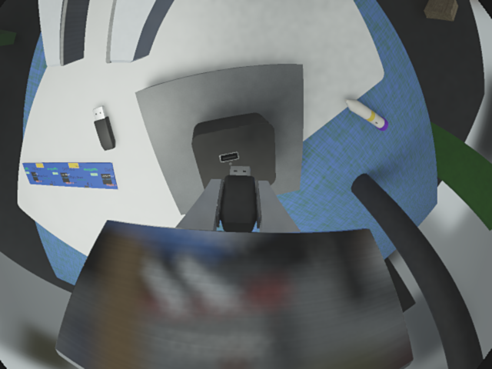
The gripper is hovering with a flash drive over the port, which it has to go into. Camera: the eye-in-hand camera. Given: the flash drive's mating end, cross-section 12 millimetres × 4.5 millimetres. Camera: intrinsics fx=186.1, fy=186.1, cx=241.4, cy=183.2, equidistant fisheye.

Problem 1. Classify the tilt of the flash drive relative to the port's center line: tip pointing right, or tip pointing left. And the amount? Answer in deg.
11° right

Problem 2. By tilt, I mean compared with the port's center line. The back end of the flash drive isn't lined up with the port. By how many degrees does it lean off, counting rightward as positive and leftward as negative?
-11°

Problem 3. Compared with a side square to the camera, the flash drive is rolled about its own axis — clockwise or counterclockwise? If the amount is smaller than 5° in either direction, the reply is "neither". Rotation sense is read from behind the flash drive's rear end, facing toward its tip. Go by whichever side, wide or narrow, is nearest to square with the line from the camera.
neither

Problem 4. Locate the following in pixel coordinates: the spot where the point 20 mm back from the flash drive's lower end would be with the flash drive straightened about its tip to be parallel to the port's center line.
[246, 188]

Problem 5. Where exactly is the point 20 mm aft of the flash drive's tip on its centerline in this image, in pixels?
[239, 190]

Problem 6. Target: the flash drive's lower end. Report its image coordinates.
[240, 169]

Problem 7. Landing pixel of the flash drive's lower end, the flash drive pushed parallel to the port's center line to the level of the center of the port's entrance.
[234, 153]

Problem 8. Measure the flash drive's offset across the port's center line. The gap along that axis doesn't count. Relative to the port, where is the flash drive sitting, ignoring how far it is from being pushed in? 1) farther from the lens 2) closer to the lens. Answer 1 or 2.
2

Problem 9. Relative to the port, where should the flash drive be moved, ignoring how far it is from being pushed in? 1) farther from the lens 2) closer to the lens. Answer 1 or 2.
1

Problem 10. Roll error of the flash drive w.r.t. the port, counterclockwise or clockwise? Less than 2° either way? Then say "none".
clockwise

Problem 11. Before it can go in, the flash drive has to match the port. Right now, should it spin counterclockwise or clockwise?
counterclockwise

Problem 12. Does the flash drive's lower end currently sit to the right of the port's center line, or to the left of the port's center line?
right

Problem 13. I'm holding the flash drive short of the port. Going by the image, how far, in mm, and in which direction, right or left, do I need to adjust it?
5 mm, left

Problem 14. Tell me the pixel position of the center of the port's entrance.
[229, 157]

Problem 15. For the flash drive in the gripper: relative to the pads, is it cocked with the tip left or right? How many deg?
0°

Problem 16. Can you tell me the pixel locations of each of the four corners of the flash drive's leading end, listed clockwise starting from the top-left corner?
[230, 165], [250, 166], [249, 172], [230, 171]

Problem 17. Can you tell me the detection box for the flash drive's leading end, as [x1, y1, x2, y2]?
[230, 165, 250, 172]
